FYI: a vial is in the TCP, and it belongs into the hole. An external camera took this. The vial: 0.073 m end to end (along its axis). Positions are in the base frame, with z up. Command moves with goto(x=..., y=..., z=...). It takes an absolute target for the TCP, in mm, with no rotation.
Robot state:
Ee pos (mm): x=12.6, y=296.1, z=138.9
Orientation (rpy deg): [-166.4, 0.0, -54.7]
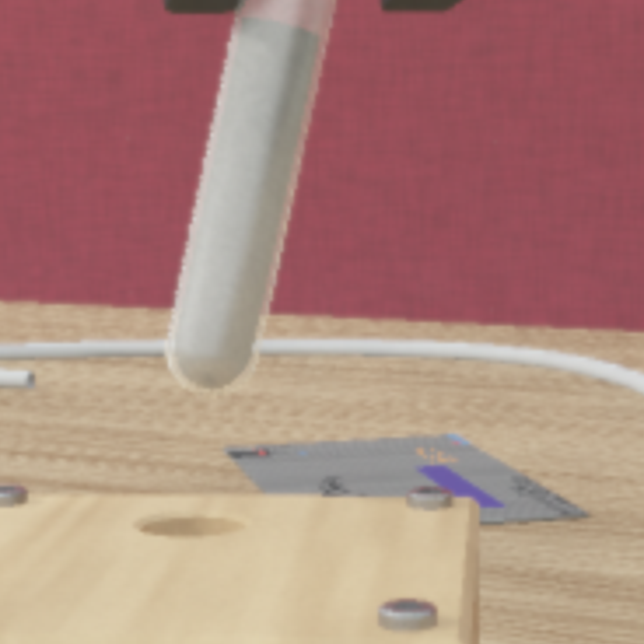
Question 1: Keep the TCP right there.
goto(x=12.6, y=296.1, z=138.9)
